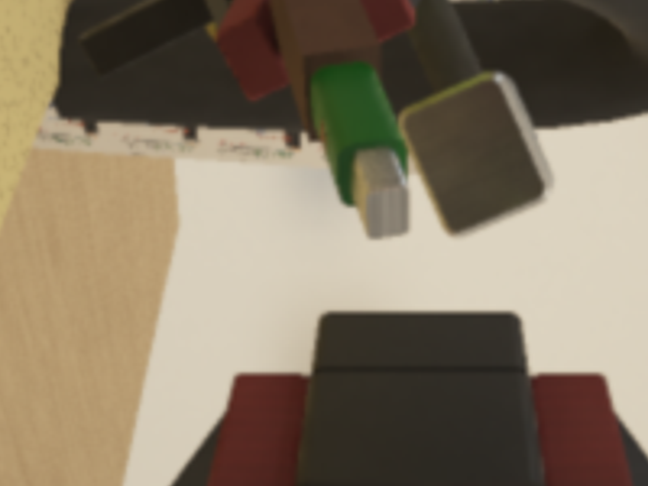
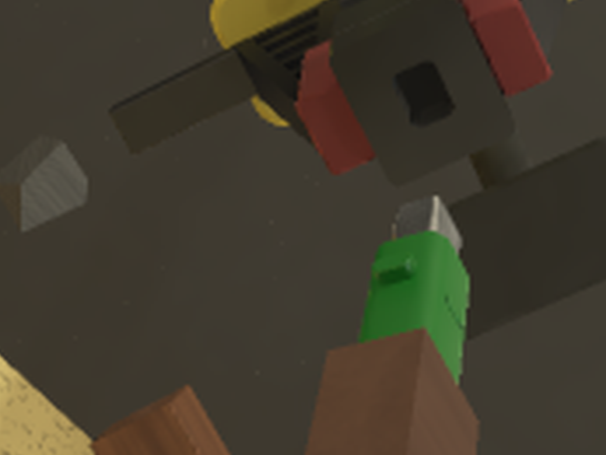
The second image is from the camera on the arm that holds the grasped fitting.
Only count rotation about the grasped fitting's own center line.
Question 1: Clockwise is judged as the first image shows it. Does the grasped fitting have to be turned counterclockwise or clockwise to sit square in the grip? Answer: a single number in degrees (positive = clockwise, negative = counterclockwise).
-25
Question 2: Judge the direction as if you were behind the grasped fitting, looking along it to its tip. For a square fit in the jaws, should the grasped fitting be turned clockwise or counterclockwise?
Clockwise
